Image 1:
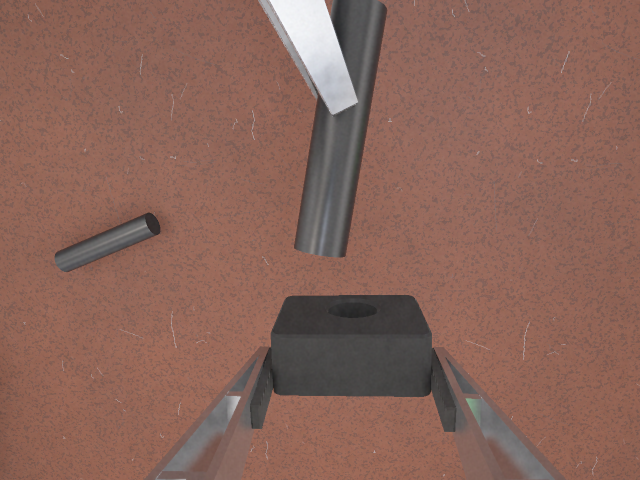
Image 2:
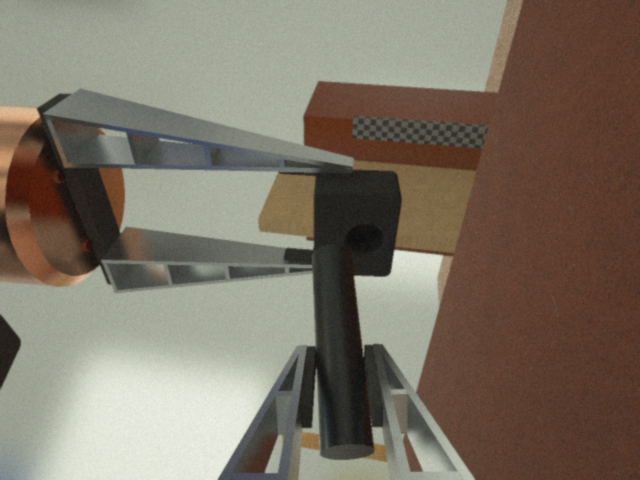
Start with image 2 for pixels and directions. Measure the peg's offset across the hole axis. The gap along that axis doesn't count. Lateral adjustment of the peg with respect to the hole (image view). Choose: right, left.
Right

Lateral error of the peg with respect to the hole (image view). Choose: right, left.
Left

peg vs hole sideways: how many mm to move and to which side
11.7 mm, right

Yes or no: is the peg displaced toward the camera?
Yes

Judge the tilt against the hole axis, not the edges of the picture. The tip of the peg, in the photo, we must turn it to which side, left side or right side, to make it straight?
right

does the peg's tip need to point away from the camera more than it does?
yes
